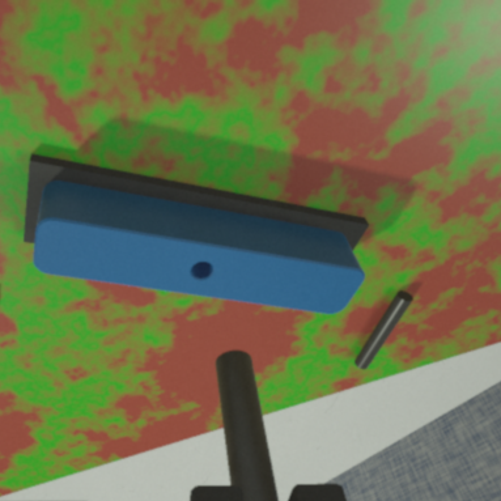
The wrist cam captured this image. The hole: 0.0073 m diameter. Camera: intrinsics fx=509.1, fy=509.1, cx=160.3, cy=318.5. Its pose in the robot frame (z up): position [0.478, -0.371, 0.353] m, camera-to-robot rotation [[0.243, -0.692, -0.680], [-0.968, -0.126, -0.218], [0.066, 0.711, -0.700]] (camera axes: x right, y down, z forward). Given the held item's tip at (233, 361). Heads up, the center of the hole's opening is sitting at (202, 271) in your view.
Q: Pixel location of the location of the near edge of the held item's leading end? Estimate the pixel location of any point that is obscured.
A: (231, 350)

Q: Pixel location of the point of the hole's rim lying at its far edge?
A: (203, 279)

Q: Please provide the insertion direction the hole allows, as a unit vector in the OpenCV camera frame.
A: [-0.07, -0.71, 0.70]

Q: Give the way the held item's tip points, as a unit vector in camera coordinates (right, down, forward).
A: [-0.02, -0.72, 0.69]

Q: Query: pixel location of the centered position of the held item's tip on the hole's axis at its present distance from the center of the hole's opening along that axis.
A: (237, 456)

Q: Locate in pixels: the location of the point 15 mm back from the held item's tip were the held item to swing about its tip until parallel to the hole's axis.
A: (248, 431)

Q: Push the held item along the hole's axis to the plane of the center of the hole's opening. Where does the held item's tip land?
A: (193, 175)

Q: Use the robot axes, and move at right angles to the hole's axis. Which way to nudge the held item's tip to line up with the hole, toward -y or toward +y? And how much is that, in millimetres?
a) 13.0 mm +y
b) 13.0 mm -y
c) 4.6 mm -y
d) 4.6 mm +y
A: b

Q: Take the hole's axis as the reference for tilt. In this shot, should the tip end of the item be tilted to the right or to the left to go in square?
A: It should be tilted to the left.

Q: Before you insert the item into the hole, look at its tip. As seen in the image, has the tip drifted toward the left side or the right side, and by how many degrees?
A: The right side, 2 degrees

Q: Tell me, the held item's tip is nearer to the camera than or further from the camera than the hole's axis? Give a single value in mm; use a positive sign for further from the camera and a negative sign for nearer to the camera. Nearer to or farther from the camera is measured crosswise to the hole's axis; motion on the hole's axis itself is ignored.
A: -35.3

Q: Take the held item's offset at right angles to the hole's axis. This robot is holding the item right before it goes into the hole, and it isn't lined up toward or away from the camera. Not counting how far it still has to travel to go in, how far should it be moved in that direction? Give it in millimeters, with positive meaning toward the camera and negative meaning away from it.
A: -35.3 mm

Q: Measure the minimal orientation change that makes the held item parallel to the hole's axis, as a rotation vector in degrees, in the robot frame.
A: [2, 1, 0]

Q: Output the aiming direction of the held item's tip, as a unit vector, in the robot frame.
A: [0.02, -0.04, -1.00]
